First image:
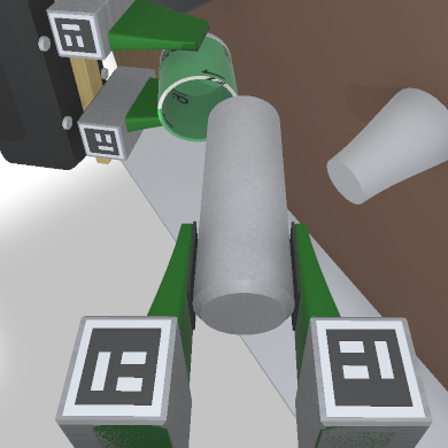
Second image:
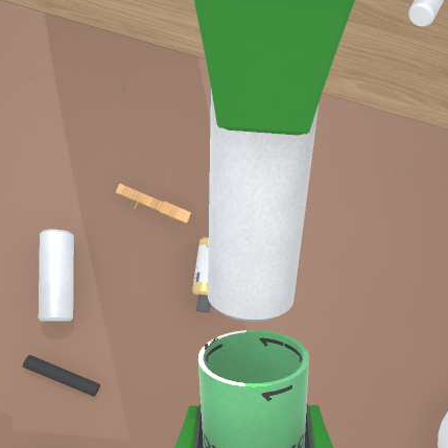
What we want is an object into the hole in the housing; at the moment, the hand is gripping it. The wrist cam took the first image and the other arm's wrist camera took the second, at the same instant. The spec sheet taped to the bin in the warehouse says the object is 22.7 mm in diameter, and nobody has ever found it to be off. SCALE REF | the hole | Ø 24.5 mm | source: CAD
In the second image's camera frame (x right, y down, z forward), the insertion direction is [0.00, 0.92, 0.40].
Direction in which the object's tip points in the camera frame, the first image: [0.01, -0.64, 0.76]
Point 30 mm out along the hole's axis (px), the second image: (253, 235)
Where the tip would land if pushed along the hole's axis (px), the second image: (250, 329)
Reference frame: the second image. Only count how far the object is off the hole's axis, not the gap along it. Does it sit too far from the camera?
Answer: Yes.
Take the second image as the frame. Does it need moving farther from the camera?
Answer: No.
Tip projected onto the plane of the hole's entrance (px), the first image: (241, 104)
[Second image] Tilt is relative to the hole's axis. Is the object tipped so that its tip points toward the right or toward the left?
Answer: Its tip points toward the left.
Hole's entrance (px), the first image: (199, 110)
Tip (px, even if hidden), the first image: (243, 119)
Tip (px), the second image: (250, 302)
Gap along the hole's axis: 7.9 mm
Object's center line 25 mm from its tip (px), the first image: (243, 179)
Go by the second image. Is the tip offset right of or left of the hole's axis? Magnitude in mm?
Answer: 0.8 mm left
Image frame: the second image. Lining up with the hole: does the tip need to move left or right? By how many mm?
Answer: 0.8 mm right
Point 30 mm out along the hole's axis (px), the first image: (203, 174)
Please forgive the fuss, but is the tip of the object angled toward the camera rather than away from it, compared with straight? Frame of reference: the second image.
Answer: No
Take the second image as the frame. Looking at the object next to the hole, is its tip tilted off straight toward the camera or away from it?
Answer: Its tip is tilted off away from the camera.
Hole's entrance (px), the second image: (253, 355)
